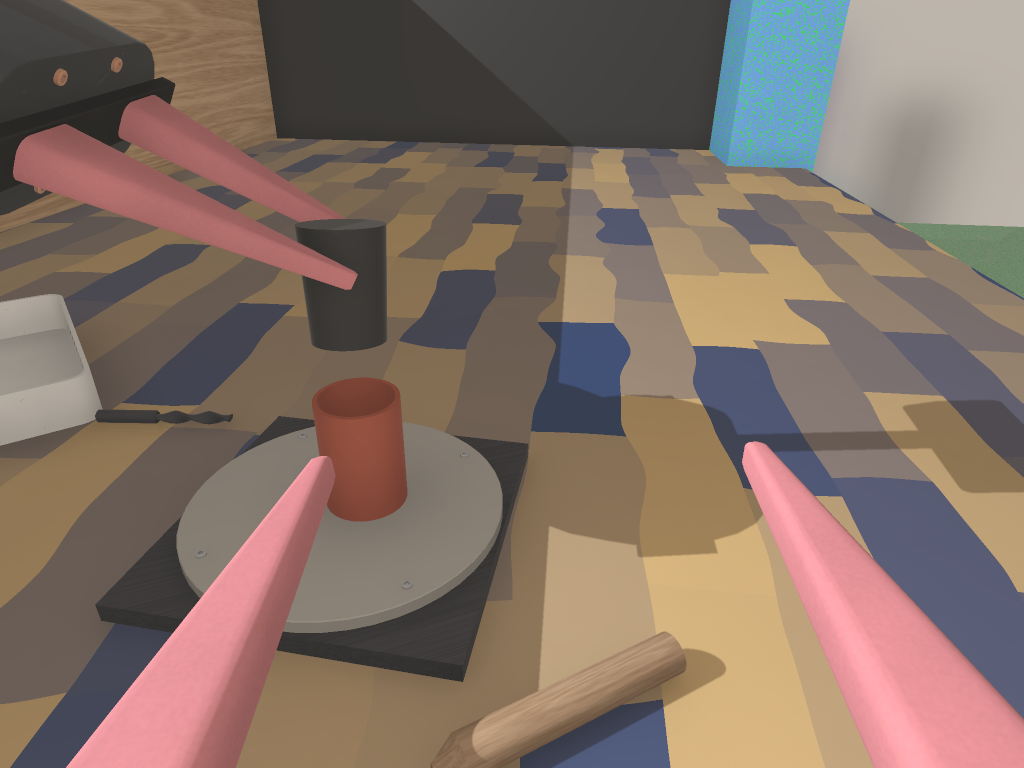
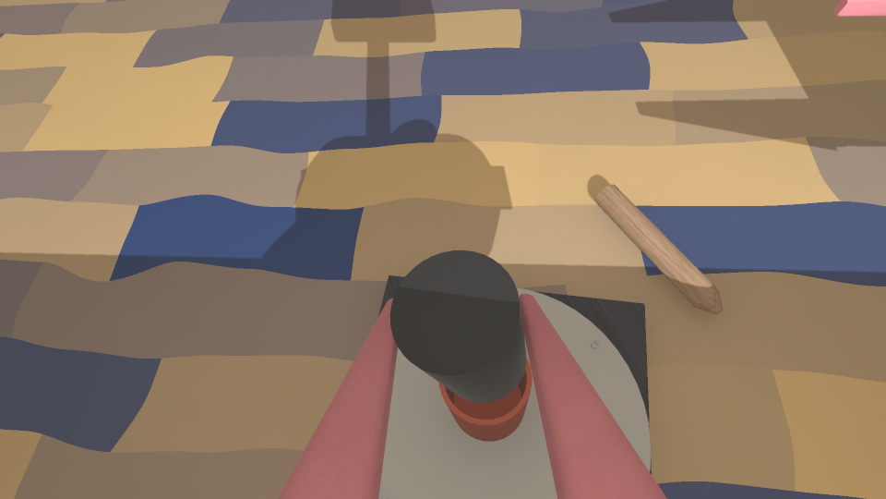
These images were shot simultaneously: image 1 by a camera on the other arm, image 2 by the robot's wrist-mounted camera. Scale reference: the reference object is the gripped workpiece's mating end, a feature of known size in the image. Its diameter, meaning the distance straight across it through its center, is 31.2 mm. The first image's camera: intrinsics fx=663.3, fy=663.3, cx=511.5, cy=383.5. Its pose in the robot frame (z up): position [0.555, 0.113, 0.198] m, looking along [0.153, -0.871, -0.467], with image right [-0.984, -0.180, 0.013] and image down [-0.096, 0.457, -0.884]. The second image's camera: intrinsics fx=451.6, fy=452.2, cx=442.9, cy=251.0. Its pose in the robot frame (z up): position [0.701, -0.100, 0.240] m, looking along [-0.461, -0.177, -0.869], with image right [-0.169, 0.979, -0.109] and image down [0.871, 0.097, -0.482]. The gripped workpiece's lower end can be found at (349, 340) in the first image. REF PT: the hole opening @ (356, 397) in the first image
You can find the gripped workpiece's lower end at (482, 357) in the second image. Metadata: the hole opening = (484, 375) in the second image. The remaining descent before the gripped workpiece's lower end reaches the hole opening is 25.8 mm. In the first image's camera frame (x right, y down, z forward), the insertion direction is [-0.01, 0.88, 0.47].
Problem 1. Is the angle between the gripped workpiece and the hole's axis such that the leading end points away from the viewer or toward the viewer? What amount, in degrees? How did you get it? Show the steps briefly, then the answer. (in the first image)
If it were straight, the gripped workpiece would be seen about 66° from end-on
It's seen about 74° from end-on
Its back end leans 74 - 66 = 8° away from the viewer, so its leading end points toward the viewer
Answer: 8° toward
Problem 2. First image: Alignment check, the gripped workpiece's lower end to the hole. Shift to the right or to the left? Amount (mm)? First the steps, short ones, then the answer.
Leading end at (349, 340), hole at (356, 397)
Gap along the axis ≈ 25.8 mm
Pushed straight in, it lands at (356, 397)
Its miss has a component of 0.4 px to the left
Scale that way ≈ 2.49 px/mm
Offset = 0.4 / 2.49 = 0.2 mm
Answer: 0.2 mm right
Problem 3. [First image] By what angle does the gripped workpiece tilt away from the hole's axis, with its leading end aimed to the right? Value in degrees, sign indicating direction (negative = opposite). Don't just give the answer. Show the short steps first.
Leading end at (349, 340)
30 mm back along its center line: (344, 264)
If it were straight, that would be at (341, 266)
The difference has a component of 2.7 px to the right
At about 2.73 px/mm, that's 2.7 / 2.73 = 1.0 mm
Its back end leans asin(1.0 / 30) = 2° that way, so its leading end points to the left
Answer: -2
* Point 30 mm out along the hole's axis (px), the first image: (349, 330)
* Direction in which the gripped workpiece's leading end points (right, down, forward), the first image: [-0.01, 0.94, 0.35]
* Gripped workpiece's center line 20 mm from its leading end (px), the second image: (471, 339)
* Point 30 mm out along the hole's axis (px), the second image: (481, 353)
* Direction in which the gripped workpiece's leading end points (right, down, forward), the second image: [0.24, 0.47, 0.85]
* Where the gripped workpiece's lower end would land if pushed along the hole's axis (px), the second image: (484, 376)
